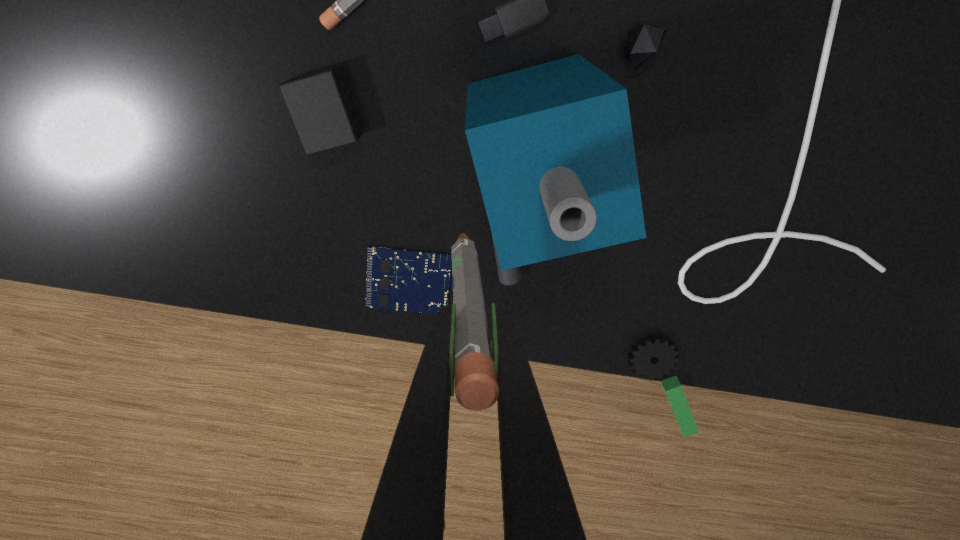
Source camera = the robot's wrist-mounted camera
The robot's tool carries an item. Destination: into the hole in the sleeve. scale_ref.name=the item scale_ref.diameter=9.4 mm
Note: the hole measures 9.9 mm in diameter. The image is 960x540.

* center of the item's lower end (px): (462, 232)
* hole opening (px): (573, 220)
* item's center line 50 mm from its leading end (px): (467, 284)
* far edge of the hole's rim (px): (574, 231)
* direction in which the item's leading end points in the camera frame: [-0.05, -0.38, 0.92]
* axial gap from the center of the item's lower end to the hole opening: 0.0029 m
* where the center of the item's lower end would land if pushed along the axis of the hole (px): (462, 229)
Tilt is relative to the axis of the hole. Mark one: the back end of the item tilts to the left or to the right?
right
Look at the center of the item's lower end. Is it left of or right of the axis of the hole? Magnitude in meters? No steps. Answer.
left, 0.0425 m
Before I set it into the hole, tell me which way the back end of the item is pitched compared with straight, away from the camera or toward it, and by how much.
Toward the camera by 4°
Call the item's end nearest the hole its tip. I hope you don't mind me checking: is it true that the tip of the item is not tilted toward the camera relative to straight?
Yes
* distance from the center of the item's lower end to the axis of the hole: 0.0428 m
